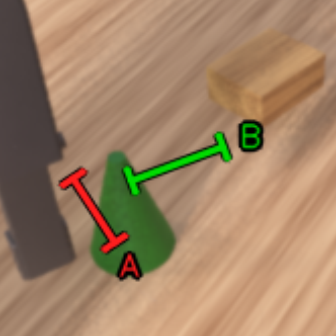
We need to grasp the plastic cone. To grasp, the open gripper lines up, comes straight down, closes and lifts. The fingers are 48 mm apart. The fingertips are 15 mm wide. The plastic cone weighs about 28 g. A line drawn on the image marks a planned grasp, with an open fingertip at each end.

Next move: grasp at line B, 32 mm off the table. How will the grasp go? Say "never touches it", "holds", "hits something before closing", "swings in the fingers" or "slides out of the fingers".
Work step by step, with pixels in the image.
Open fingertips: [131, 180] and [223, 146]
Way in: a finger hits the plastic cone at [117, 151].
Answer: hits something before closing
